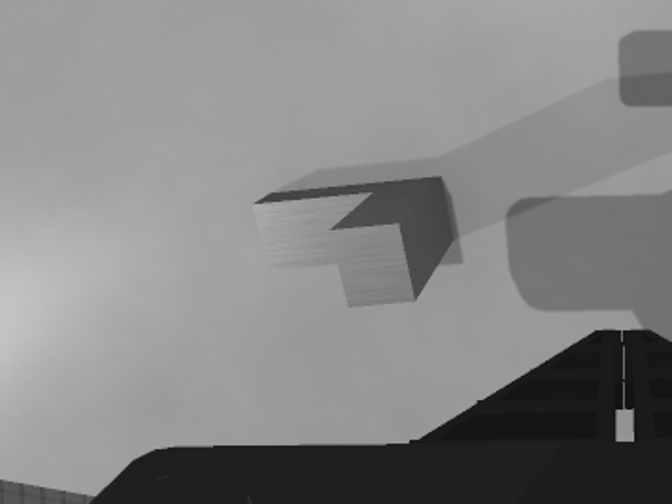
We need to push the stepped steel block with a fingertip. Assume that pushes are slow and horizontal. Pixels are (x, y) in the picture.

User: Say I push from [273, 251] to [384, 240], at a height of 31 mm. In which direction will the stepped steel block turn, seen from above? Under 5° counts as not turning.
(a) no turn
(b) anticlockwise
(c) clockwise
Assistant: a
